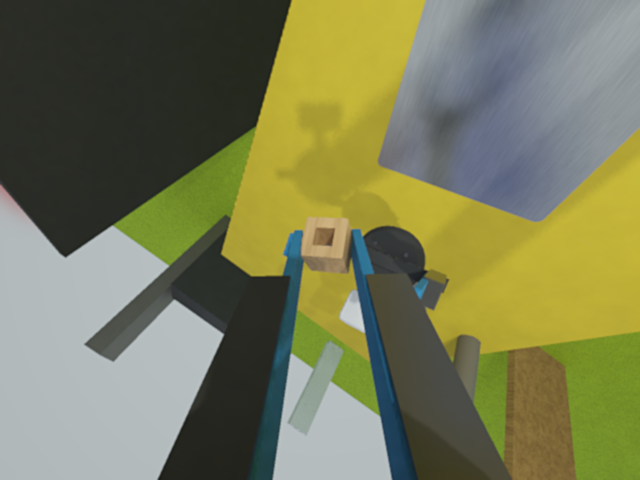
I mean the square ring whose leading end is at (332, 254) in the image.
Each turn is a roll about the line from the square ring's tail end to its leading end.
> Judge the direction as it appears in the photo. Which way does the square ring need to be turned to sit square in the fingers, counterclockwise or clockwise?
Counterclockwise
